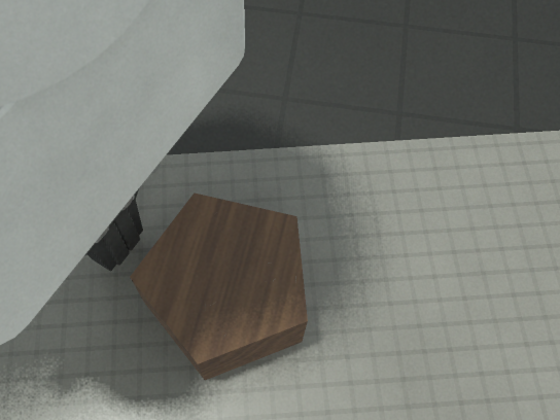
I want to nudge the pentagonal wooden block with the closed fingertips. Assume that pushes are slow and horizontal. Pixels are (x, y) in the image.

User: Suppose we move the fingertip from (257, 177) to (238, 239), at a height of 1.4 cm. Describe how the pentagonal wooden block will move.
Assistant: It slides along with almost no turn.
